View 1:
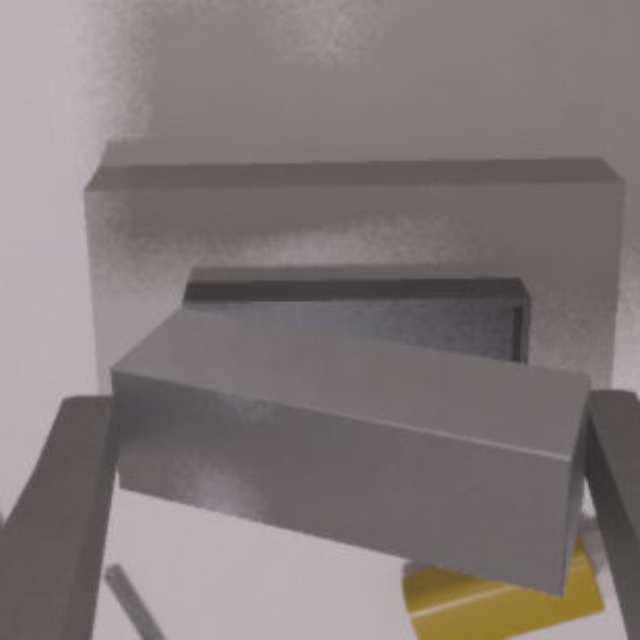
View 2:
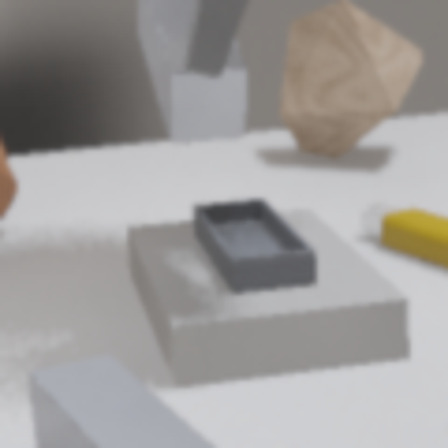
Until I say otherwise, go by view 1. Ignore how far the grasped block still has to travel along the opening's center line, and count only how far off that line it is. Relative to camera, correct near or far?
Far

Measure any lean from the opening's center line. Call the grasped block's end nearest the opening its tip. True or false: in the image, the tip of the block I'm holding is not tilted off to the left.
True

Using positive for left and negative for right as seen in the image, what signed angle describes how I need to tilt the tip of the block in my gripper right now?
22°

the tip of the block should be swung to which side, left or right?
left
